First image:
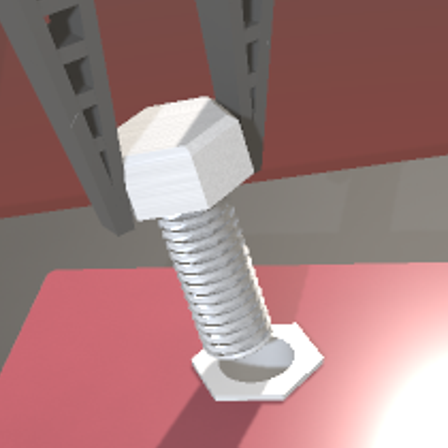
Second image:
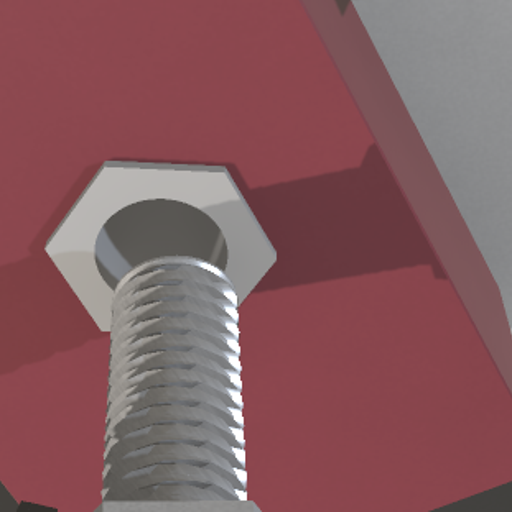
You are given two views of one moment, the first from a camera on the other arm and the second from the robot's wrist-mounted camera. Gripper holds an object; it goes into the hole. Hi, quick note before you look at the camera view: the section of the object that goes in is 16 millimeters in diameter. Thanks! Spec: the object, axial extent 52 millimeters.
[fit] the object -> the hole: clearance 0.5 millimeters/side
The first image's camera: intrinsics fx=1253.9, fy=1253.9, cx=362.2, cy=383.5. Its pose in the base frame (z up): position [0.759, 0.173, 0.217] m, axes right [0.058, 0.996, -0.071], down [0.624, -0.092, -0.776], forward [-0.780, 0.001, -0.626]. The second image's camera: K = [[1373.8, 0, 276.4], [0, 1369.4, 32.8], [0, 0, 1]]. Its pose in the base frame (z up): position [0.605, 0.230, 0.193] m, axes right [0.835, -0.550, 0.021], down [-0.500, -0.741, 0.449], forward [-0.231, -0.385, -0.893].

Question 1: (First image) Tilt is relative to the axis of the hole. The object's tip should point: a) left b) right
a
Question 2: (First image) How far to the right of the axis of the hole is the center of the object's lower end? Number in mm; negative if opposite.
-3
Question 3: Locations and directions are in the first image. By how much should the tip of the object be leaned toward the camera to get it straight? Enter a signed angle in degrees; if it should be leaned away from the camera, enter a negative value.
-4°
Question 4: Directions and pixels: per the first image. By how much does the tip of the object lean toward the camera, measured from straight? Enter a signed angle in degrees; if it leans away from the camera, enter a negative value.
4°
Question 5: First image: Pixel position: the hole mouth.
[256, 358]
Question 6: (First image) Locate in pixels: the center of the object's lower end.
[239, 340]
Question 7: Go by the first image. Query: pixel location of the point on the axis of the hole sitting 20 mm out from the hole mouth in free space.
[244, 283]
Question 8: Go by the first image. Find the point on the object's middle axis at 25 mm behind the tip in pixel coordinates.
[205, 242]
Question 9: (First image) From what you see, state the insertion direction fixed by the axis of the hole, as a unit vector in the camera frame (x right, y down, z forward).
[0.07, 0.78, 0.63]
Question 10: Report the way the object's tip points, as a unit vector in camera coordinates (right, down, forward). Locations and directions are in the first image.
[0.22, 0.79, 0.58]
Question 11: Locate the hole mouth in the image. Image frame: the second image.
[161, 254]
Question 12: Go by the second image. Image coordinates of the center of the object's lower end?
[175, 297]
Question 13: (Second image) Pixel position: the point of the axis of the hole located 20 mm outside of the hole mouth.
[151, 357]
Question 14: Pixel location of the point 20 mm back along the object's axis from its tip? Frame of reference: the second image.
[174, 427]
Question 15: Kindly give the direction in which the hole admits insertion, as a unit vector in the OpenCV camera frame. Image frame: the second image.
[-0.02, -0.45, 0.89]
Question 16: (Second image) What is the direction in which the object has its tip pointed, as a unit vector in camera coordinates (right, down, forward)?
[-0.06, -0.58, 0.81]
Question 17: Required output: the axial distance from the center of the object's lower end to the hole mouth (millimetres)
6 mm
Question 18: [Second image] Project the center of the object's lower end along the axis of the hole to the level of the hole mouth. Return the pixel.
[177, 270]
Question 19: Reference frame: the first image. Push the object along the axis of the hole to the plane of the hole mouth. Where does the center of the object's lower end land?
[242, 360]
